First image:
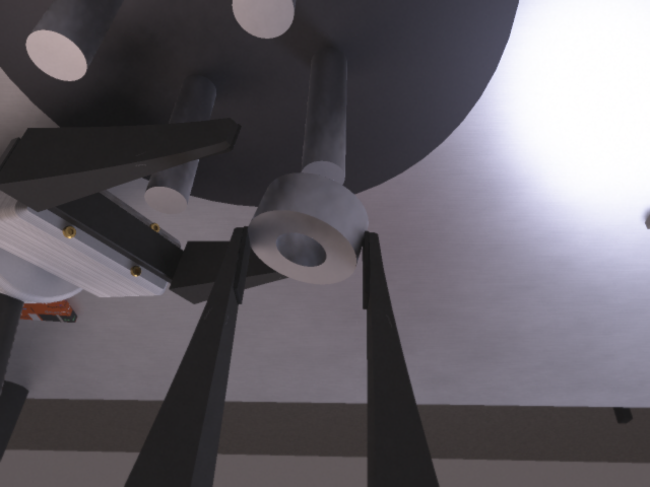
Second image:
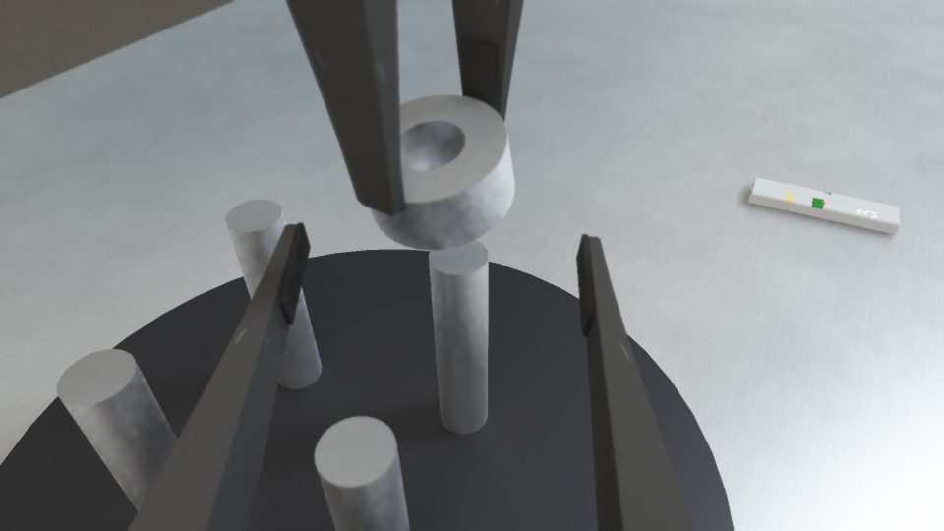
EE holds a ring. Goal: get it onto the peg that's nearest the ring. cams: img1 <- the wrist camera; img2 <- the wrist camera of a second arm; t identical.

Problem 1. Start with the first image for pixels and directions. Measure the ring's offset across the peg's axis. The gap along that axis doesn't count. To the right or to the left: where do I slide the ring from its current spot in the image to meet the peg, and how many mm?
To the right, 1.5 mm

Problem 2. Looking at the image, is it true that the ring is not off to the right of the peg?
Yes

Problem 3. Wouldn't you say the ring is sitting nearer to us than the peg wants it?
Yes

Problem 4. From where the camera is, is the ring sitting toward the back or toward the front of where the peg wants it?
front

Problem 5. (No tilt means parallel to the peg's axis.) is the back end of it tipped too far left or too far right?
left

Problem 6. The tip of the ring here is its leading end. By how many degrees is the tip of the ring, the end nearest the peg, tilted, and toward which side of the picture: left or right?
14° to the right
